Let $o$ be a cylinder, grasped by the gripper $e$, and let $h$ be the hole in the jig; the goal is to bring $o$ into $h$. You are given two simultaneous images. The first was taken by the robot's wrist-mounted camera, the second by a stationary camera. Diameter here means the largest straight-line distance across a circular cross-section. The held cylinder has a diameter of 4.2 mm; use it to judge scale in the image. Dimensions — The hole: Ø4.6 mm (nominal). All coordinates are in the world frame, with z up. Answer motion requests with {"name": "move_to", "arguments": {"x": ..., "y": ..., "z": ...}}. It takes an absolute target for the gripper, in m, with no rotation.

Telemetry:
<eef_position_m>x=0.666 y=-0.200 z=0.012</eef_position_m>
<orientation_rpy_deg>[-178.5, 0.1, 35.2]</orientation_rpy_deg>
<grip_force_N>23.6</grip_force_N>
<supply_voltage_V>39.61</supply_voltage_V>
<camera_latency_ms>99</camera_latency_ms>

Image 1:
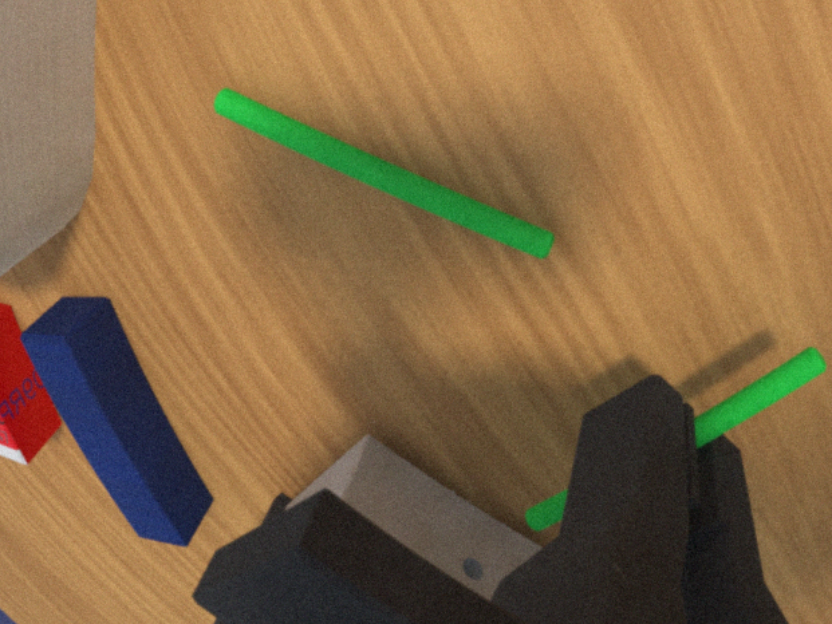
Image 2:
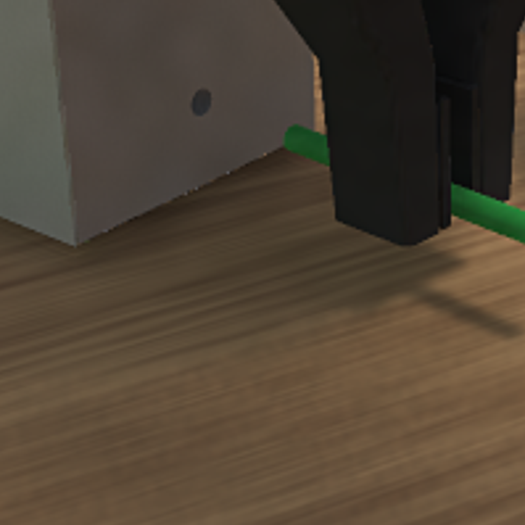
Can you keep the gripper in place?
{"name": "move_to", "arguments": {"x": 0.666, "y": -0.200, "z": 0.012}}
